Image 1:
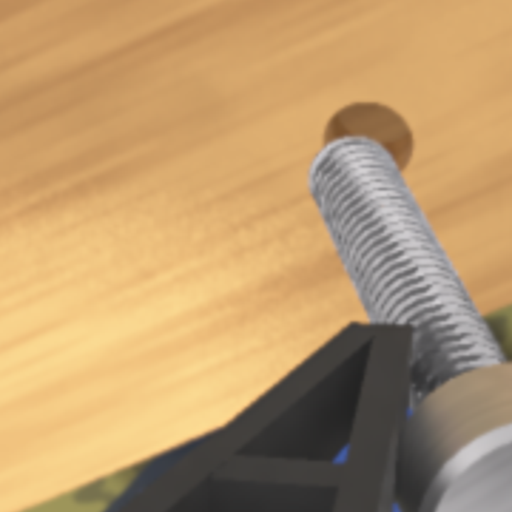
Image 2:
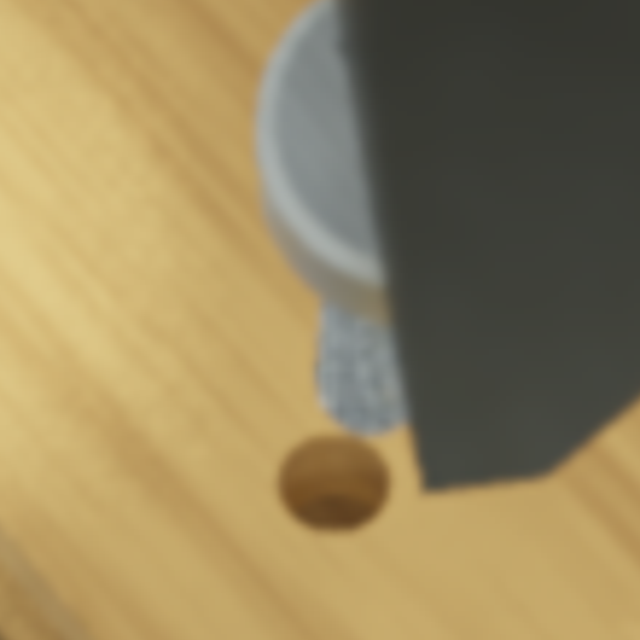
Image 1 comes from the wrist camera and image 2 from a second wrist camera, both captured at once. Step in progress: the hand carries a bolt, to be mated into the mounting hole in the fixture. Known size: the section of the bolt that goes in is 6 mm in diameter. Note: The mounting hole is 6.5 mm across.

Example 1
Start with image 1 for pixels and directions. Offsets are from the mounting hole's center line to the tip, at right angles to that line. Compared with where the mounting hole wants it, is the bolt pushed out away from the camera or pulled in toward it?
Pulled in
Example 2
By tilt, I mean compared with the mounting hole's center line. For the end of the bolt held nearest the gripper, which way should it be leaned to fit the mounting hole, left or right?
left
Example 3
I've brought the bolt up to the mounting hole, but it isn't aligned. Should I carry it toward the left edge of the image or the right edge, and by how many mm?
The right edge, 1 mm
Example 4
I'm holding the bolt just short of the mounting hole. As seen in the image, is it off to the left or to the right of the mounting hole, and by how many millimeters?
To the left, 1 mm
